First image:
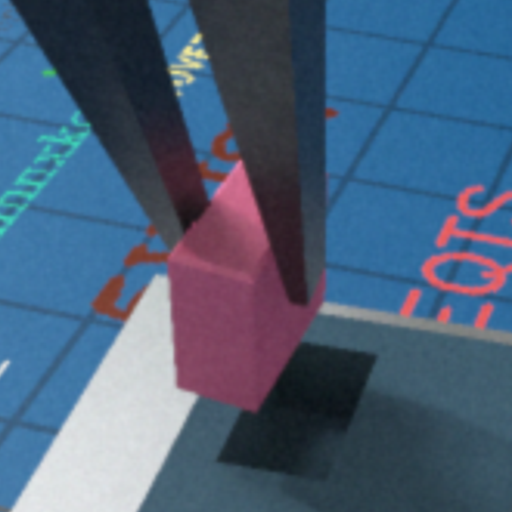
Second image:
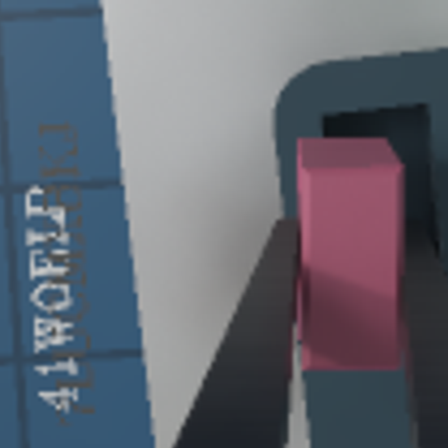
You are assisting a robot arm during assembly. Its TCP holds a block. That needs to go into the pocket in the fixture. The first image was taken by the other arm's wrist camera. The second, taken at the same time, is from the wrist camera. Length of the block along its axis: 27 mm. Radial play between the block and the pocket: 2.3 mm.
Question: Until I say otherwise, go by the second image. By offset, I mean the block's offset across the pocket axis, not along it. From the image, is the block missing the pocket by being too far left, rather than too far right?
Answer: Yes
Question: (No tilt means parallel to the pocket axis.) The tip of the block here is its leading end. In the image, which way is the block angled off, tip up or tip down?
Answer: Tip up
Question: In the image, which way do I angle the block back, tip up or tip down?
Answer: Tip down
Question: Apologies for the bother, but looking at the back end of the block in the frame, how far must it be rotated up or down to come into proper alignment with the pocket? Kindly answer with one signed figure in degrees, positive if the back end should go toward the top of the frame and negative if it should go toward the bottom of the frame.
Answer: +4°
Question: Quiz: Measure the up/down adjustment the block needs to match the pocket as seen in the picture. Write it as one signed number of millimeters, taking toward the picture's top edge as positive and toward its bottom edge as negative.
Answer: +1.4 mm
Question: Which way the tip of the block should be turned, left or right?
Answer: It should be turned to the right.
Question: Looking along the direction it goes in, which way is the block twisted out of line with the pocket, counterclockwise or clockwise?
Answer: It's twisted 6° clockwise out of line.
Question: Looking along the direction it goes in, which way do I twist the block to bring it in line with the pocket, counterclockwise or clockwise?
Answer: Twist it 6° counterclockwise.
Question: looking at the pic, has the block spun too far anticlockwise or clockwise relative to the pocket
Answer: clockwise
